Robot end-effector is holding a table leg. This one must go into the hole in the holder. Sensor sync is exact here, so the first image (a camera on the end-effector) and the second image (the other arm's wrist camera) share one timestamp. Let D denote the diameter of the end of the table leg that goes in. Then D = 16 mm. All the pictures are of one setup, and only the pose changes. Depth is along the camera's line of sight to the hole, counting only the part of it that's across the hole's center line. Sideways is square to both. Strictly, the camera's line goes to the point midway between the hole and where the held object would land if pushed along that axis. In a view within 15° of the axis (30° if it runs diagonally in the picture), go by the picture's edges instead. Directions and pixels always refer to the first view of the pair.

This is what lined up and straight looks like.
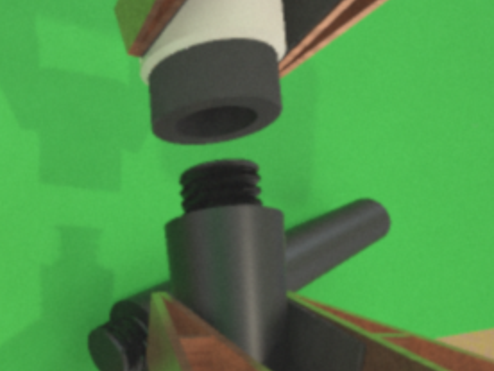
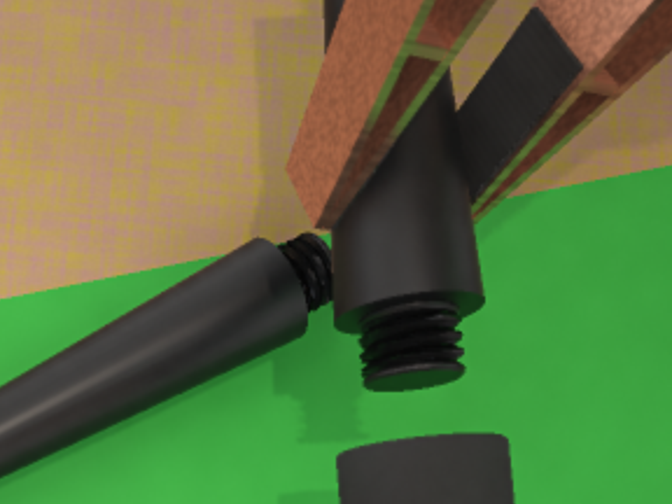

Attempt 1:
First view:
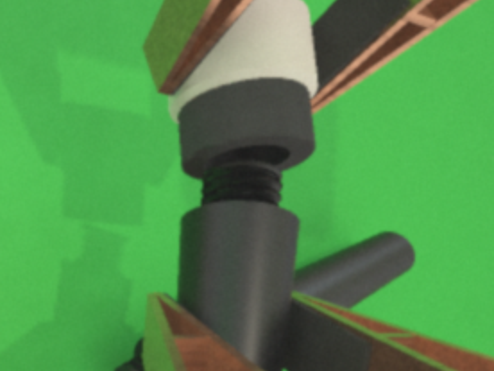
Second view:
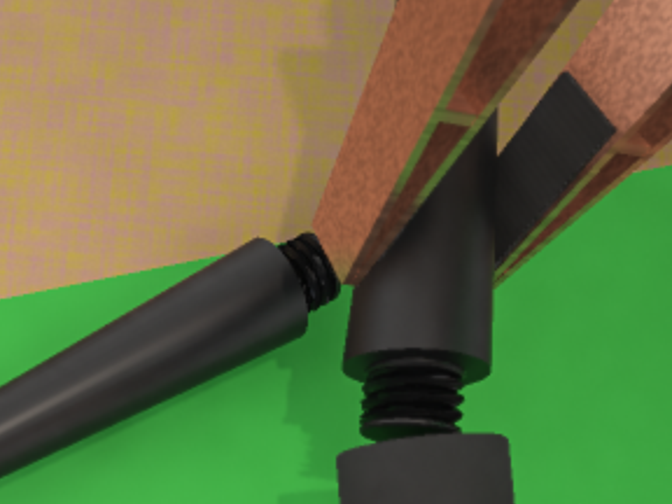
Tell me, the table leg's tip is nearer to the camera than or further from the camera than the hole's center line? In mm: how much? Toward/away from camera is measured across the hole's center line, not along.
Further, 2.0 mm

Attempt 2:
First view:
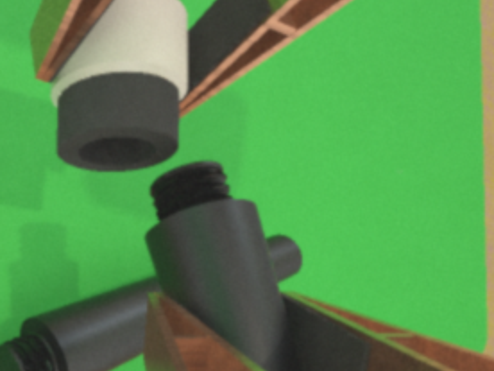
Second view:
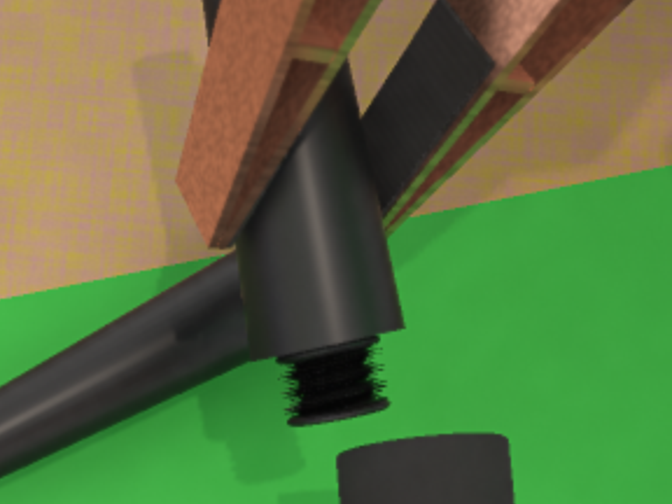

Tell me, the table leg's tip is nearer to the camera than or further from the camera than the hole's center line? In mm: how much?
Further, 4.9 mm

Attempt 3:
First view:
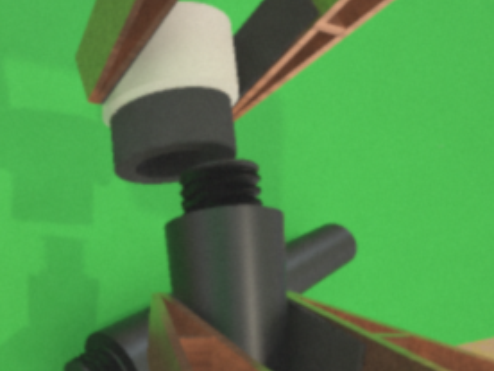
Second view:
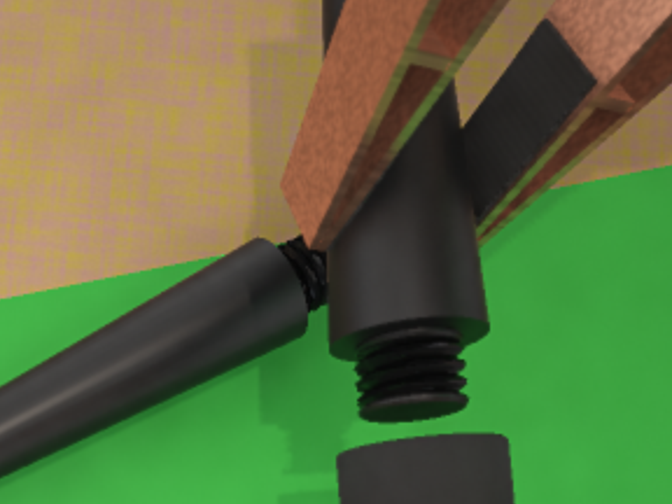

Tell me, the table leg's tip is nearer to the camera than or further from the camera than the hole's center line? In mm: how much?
Nearer, 3.6 mm

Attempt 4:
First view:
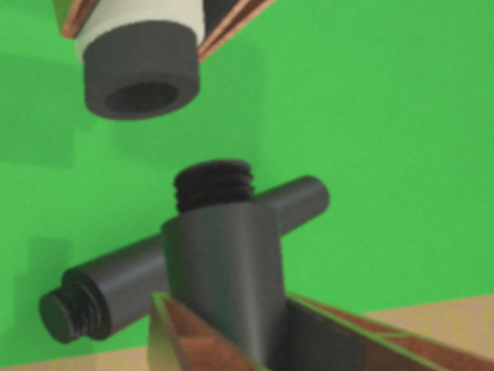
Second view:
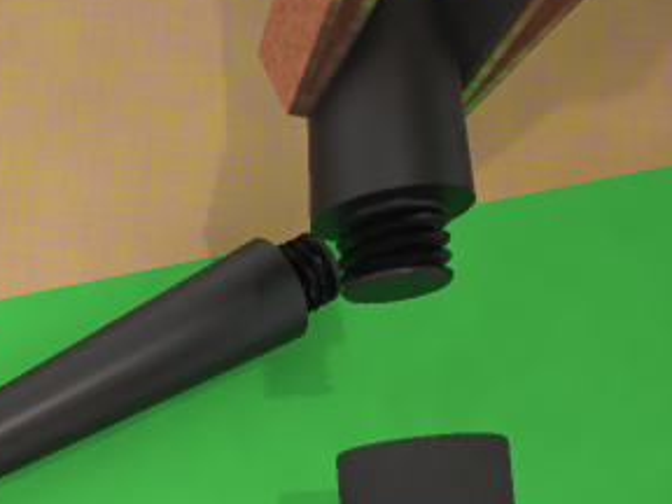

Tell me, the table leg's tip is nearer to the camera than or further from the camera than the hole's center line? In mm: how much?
Nearer, 5.9 mm
